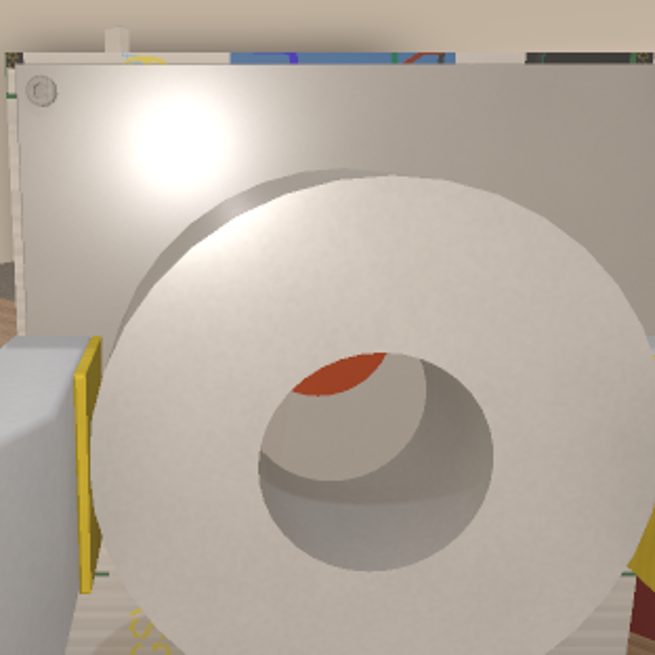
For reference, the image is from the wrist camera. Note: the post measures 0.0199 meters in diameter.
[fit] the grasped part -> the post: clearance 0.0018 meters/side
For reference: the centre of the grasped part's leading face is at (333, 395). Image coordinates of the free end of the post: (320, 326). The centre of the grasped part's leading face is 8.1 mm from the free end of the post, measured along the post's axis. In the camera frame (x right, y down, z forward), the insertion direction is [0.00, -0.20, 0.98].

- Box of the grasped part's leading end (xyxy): [111, 170, 559, 595]
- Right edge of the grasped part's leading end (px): (558, 396)
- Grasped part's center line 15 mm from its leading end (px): (362, 443)
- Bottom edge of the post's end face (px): (318, 396)
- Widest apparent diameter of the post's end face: 147 px
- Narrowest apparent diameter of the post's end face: 139 px
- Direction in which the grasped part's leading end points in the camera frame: [0.00, -0.20, 0.98]
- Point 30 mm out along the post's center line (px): (380, 404)
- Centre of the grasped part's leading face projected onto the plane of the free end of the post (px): (321, 375)
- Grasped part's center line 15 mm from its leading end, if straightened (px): (363, 443)

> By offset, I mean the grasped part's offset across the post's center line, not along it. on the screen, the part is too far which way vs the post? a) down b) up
a

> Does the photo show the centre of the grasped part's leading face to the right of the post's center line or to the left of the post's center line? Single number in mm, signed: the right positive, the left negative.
0.4
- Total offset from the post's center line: 7.0 mm
